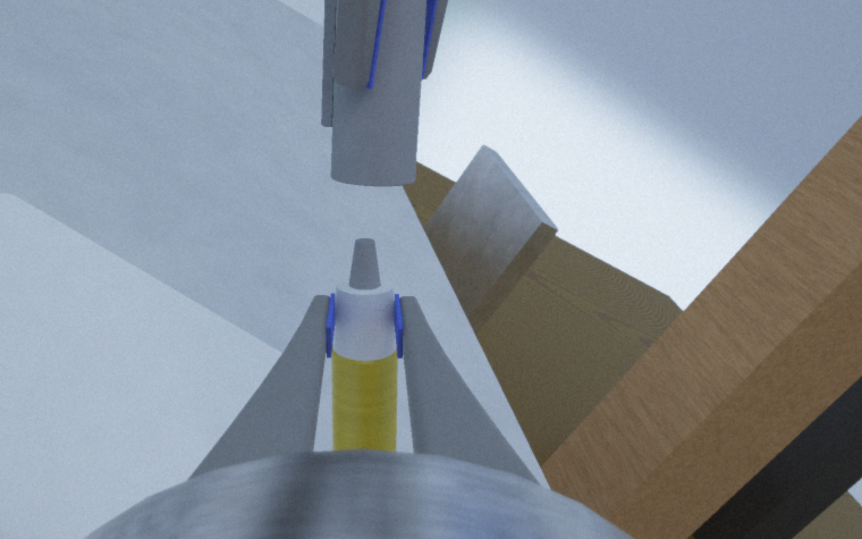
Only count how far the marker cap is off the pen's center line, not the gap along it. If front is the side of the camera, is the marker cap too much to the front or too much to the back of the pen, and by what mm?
Too much to the front, 4 mm.
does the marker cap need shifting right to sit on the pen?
no
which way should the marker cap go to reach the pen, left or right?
left
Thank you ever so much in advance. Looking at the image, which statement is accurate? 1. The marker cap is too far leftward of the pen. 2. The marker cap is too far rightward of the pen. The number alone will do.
2
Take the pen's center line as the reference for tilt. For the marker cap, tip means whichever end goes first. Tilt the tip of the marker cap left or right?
Right
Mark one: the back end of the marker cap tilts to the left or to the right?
right
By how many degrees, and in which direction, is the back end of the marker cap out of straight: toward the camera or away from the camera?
3.0°, away from the camera
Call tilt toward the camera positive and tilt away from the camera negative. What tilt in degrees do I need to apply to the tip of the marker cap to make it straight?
-3.0°
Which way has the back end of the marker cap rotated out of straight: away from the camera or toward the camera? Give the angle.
Away from the camera, 3.0°
